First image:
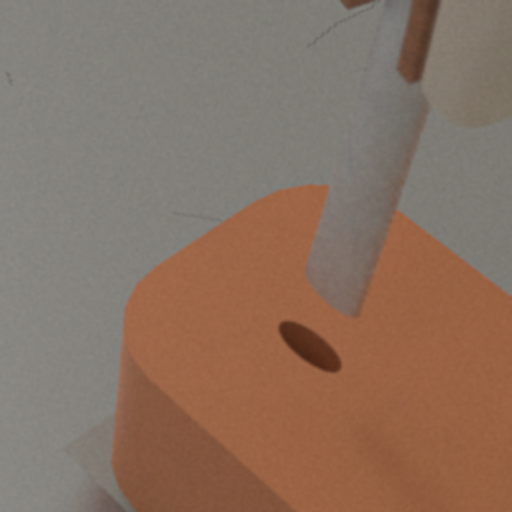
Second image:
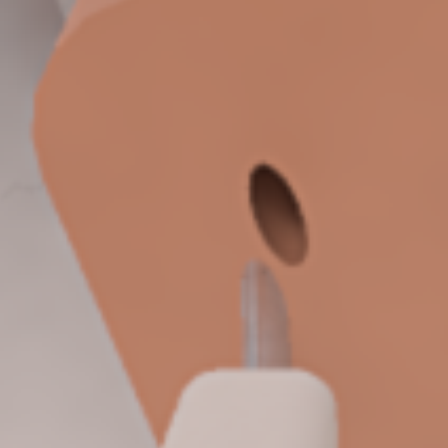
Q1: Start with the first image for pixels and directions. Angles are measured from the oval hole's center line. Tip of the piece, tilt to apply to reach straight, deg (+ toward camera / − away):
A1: -4.0°

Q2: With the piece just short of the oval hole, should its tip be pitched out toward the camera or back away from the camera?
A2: Back away from the camera

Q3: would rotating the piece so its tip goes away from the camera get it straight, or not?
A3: yes

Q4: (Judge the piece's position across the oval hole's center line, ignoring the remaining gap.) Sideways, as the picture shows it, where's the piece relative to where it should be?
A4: Too far right

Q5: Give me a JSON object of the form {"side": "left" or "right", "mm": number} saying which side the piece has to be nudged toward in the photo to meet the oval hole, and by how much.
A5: {"side": "left", "mm": 1.0}

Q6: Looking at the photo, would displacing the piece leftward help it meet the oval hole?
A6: Yes

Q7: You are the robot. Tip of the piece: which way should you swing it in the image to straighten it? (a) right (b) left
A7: a

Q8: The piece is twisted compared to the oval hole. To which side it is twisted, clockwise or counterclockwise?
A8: Clockwise

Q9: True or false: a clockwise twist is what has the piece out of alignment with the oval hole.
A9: True

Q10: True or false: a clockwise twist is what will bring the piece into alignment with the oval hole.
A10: False

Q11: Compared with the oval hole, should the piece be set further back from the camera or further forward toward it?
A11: Further back

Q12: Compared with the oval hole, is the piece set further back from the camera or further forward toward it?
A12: Further forward

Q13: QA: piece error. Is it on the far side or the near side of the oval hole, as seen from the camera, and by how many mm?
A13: Near side, 1.7 mm
